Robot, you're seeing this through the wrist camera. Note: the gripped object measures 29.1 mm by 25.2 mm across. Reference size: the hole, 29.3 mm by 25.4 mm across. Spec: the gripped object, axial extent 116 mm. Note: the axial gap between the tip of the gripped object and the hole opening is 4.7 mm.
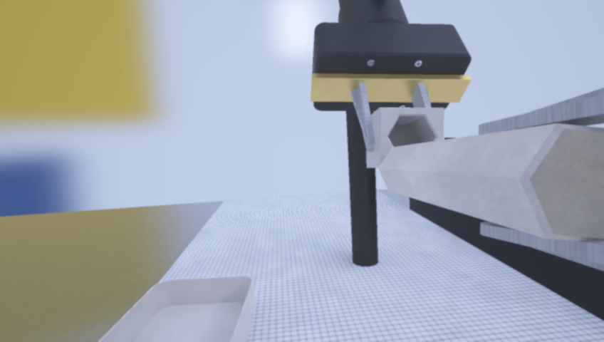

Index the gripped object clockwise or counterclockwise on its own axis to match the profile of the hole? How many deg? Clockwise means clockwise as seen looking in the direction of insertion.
counterclockwise, 4.8°
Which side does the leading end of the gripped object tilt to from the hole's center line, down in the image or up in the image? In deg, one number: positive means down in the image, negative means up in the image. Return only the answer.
-3.3
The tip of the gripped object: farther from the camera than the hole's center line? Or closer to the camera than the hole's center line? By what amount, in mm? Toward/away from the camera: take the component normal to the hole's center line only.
closer, 12.6 mm
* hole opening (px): (412, 136)
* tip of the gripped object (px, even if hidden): (402, 170)
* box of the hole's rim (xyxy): [389, 115, 435, 157]
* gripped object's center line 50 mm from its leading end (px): (442, 173)
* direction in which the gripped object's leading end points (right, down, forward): [-0.04, -0.02, 1.00]
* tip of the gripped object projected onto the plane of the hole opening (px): (399, 170)
